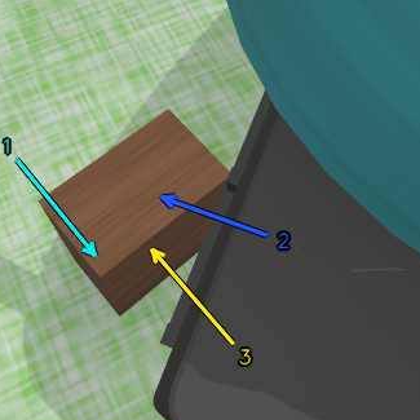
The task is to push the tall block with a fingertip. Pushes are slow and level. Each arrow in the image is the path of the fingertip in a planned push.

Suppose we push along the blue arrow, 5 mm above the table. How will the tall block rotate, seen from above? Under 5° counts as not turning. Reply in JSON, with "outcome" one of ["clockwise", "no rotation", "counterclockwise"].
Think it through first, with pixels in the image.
The push goes from [266, 234] to [163, 197].
In the image, it goes mostly left.
The center of mass is at [141, 223]. Projected to the push's height, it's at [144, 246].
The push's line passes above the center of mass.
Pushing left, above the center of mass, turns it counterclockwise.
Answer: {"outcome": "counterclockwise"}
